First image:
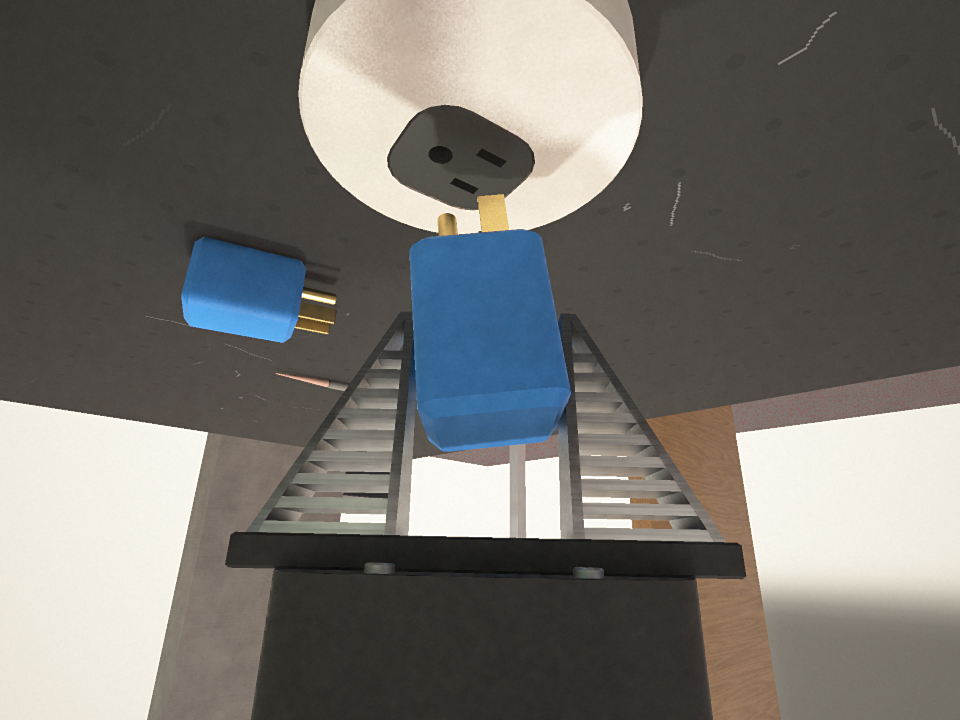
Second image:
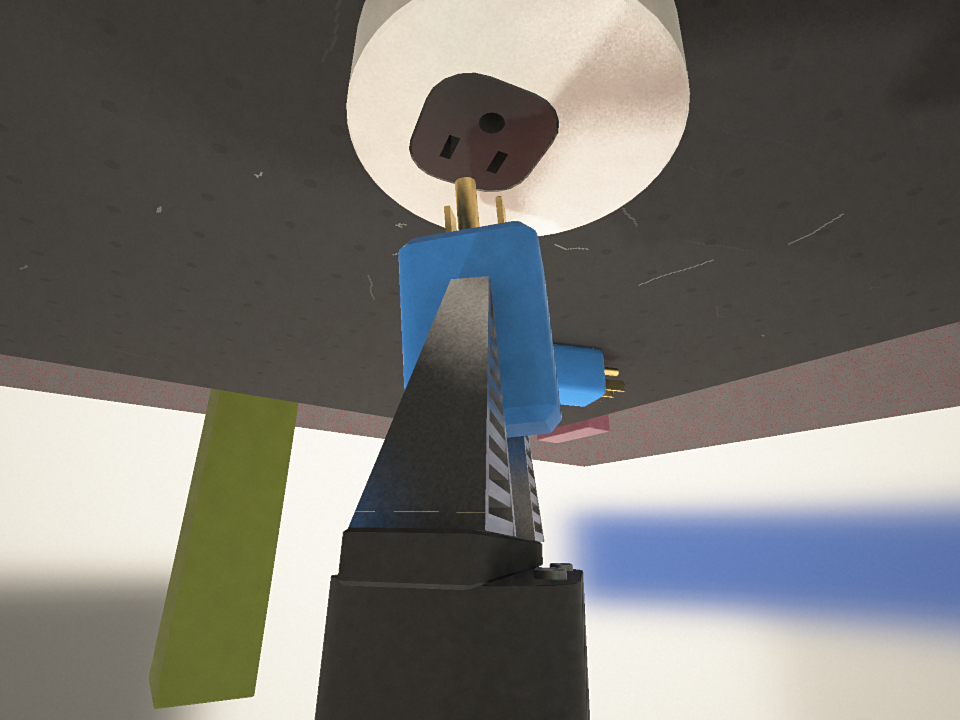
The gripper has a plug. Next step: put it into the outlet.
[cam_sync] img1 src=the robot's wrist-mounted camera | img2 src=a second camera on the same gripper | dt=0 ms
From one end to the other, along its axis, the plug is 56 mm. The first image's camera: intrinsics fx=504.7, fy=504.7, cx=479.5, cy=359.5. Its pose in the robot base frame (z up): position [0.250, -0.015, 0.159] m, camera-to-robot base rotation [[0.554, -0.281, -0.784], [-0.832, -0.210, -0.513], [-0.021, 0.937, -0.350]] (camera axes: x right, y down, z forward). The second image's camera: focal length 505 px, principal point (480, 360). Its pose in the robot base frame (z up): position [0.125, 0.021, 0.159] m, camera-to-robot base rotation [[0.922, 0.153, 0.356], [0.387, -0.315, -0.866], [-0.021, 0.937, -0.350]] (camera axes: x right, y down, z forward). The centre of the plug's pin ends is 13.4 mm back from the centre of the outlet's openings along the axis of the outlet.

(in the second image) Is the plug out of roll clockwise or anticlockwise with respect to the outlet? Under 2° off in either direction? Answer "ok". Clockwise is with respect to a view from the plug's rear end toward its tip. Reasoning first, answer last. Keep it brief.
Across its tip, its midline runs from (441, 200) to (500, 190)
Matched to the outlet, that would run from (442, 190) to (497, 200)
So it's rolled about 34° anticlockwise
Answer: anticlockwise

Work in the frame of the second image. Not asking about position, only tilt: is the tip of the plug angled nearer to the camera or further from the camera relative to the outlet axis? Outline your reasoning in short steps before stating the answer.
Tip at (470, 195)
10 mm back along its center line: (473, 233)
If it were straight, that would be at (469, 231)
The difference has a component of 2.5 px further from the camera
At about 2.54 px/mm, that's 2.5 / 2.54 = 1.0 mm
Its rear end leans asin(1.0 / 10) = 6° that way, so its tip points nearer to the camera
Answer: nearer

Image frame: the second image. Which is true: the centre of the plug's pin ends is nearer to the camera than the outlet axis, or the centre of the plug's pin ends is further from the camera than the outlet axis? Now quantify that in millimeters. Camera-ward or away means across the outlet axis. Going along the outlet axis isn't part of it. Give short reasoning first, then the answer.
The second image: tip at (470, 195), outlet at (481, 140)
The first image: tip at (469, 216), outlet at (460, 164)
Let g be the gap along the axis, d the offset away from the second image's camera, and s the offset to the right in the second image
s ≈ -2.3 mm
In the second image it looks 11.9 mm out along the axis: 0.72 g + 0.69 d + 0.01 s = 11.9
In the first image it looks 2.9 mm across the axis (right is positive): 0.99 d + 0.15 s = 2.9
Solving: g = 13.4 mm, d = 3.3 mm
Answer: 3.3 mm further

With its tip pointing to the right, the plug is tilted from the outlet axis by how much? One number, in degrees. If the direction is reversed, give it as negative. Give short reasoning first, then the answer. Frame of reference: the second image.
Tip at (470, 195)
10 mm back along its center line: (473, 233)
If it were straight, that would be at (469, 231)
The difference has a component of 4.5 px to the right
At about 4.33 px/mm, that's 4.5 / 4.33 = 1.0 mm
Its rear end leans asin(1.0 / 10) = 6° that way, so its tip points to the left
Answer: -6
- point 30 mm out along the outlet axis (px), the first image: (456, 267)
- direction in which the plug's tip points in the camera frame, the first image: [-0.10, -0.90, 0.42]
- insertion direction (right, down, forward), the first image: [0.02, -0.94, 0.35]
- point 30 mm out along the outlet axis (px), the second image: (479, 248)
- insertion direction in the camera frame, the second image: [0.02, -0.94, 0.35]
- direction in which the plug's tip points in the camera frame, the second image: [-0.08, -0.96, 0.25]
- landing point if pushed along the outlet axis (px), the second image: (471, 150)
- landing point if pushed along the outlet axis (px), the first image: (471, 173)

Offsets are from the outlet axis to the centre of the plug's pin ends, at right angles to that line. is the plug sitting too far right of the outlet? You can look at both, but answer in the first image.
yes

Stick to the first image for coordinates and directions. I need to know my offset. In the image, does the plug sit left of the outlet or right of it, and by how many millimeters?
Right of it, 2.8 mm

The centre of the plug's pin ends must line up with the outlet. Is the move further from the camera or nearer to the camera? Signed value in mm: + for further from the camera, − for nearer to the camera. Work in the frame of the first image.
-2.8
